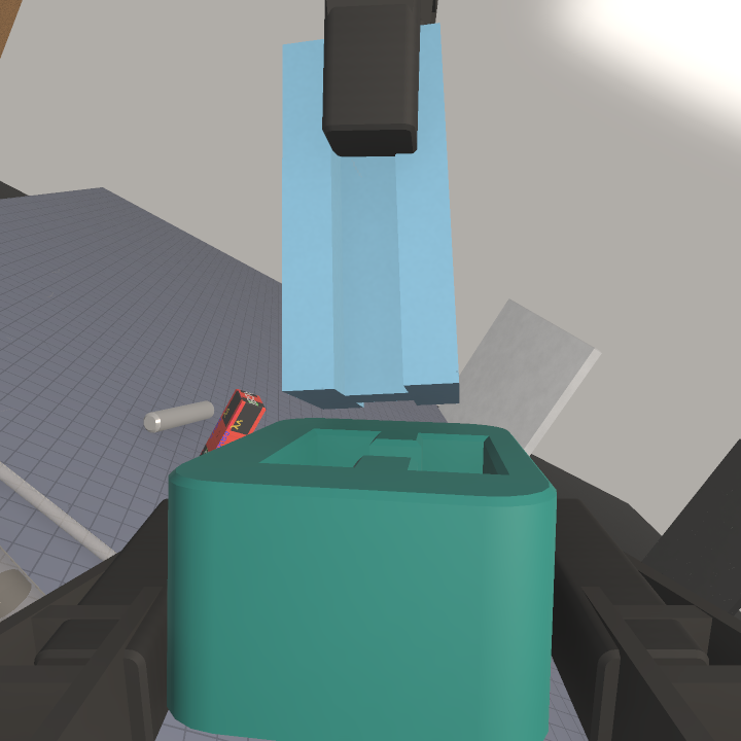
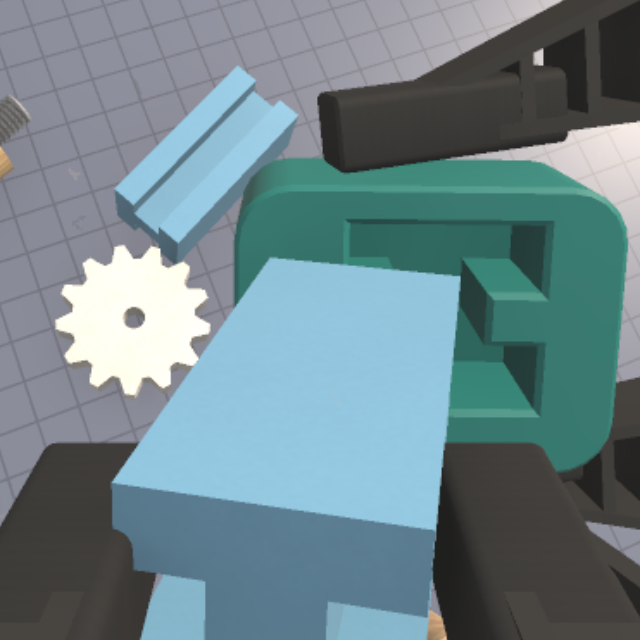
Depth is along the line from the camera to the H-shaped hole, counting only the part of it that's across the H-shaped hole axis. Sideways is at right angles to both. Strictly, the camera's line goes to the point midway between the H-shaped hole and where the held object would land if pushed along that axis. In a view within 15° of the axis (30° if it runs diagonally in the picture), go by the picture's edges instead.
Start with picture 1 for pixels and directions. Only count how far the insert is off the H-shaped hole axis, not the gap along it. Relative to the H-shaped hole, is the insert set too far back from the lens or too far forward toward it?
Too far back from the lens, 11.3 mm.

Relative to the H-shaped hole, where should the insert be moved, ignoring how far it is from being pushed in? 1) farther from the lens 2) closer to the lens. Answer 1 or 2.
2

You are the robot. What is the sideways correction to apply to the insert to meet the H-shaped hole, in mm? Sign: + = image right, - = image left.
+1.7 mm

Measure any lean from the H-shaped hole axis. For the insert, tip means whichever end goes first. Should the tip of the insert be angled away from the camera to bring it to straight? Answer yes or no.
yes

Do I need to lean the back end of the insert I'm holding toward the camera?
Yes.

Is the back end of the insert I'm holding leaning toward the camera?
No.

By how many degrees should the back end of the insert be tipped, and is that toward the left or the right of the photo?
3.1°, toward the right.

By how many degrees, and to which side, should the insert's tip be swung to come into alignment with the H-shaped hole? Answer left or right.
3.1 degrees, left

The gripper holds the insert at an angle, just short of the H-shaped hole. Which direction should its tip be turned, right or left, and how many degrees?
Left, 3.1 degrees
